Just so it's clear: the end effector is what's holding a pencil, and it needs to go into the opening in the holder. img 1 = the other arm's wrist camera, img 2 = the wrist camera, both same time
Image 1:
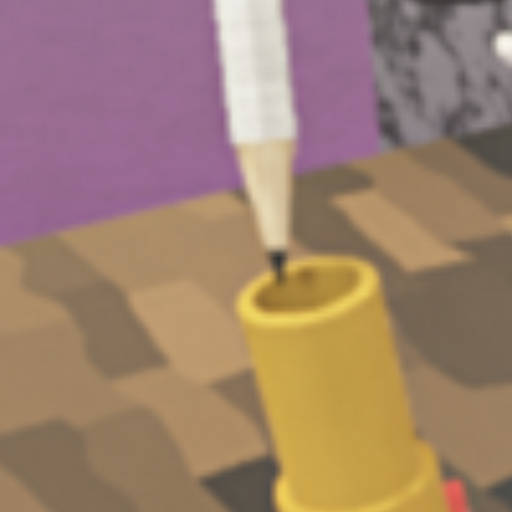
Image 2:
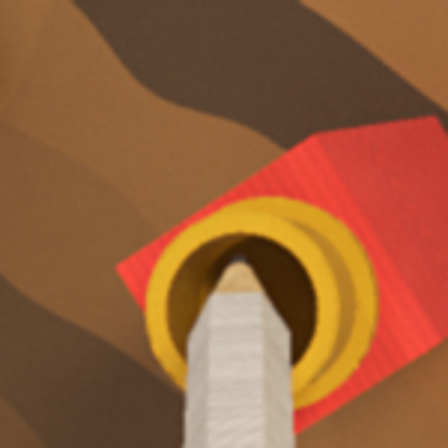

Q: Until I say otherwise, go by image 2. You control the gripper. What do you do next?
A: Swing the pencil's tail end 5° left and 21° toward the top of the picture, pivoting on its leading end. Shift the pencil 5.0 mm toward the bottom of the picture. Then guide it straight in.
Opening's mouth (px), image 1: (306, 288)
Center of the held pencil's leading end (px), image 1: (280, 283)
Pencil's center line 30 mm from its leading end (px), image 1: (254, 54)
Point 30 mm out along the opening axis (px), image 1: (252, 81)
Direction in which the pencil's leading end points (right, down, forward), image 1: [0.09, 0.98, 0.17]
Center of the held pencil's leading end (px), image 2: (238, 259)
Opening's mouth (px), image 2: (241, 311)
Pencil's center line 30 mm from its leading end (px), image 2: (238, 383)
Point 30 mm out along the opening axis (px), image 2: (207, 318)
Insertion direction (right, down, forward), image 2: [0.10, -0.21, 0.97]
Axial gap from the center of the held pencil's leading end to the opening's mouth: 3.4 mm
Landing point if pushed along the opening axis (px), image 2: (242, 259)
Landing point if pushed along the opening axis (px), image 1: (286, 306)
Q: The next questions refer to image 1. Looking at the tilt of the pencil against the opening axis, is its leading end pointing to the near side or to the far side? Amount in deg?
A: Near side, 20°
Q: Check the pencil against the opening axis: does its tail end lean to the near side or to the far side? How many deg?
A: Far side, 20°
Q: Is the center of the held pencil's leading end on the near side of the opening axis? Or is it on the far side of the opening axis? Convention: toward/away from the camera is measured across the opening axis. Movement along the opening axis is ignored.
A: Near side
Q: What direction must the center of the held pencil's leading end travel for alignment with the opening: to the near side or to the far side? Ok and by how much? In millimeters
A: Far side, 3.9 mm
